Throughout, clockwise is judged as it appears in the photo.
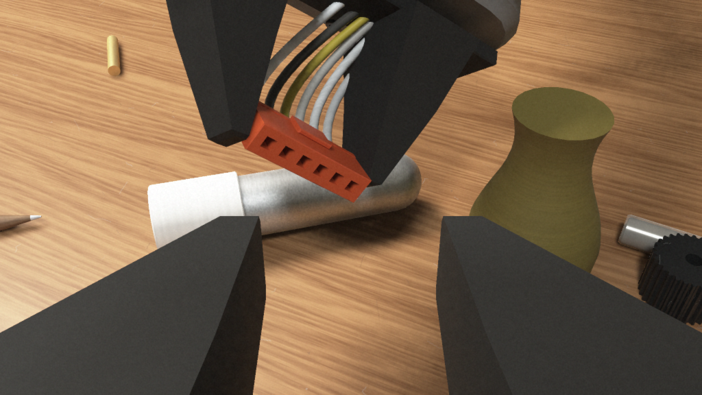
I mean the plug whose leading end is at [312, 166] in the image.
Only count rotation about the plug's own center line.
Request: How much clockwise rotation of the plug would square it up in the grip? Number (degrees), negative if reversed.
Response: -7
